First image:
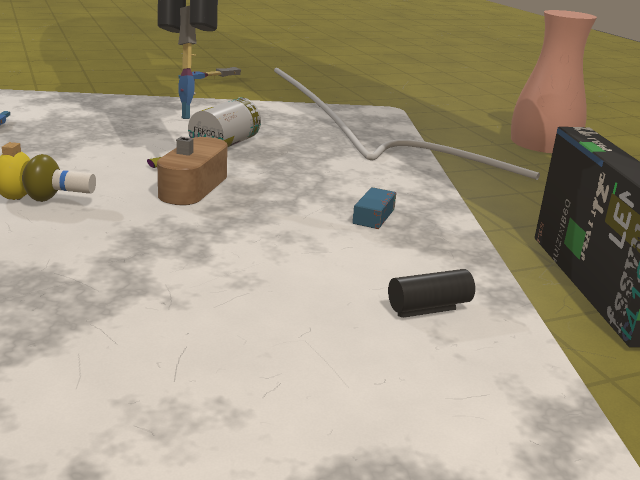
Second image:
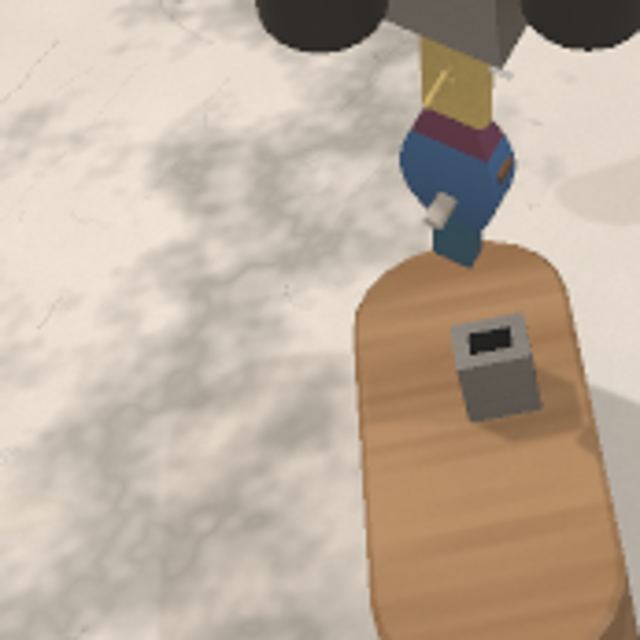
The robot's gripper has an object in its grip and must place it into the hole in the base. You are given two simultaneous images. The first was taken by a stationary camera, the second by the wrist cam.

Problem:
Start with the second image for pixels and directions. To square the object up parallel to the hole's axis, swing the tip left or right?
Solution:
Right
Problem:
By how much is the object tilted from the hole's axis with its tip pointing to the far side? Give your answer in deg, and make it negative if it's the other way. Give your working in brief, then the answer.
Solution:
If it were straight, the object would be seen about 47° from end-on
It's seen about 27° from end-on
Its back end leans 47 - 27 = 20° to the near side, so its tip points to the far side
Answer: 20
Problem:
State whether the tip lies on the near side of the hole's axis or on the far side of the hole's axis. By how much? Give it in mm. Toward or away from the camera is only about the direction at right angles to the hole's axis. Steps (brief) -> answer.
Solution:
The second image: tip at [458, 251], hole at [490, 340]
The first image: tip at [185, 118], hole at [184, 139]
Let g be the gap along the axis, d the offset away from the second image's camera, and s the offset to the right in the second image
s ≈ -1.1 mm
In the second image it looks 9.6 mm out along the axis: 0.7 g + 0.72 d = 9.6
In the first image it looks 11.6 mm out along the axis: 0.95 g - 0.29 d + 0.11 s = 11.6
Solving: g = 12.7 mm, d = 1.0 mm
Answer: Far side, 1.0 mm
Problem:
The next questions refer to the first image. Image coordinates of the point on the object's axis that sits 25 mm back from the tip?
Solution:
[186, 74]
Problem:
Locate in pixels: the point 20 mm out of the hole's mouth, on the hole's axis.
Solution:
[184, 105]
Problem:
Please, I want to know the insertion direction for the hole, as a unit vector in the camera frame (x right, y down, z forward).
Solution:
[-0.07, 0.90, 0.43]
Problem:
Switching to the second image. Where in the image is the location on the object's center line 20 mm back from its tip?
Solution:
[457, 153]
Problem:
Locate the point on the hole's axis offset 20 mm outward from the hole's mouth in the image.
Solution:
[458, 203]
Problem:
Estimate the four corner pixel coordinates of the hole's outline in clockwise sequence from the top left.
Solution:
[467, 334], [509, 326], [513, 347], [470, 355]
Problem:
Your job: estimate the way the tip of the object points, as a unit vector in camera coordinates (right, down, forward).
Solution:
[0.00, 0.60, 0.80]
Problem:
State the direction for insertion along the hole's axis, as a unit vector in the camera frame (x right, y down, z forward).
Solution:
[0.17, 0.82, 0.55]
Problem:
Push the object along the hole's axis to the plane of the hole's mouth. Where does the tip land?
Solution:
[478, 335]
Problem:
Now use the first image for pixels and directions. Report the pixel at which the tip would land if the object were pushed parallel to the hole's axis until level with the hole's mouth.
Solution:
[186, 139]
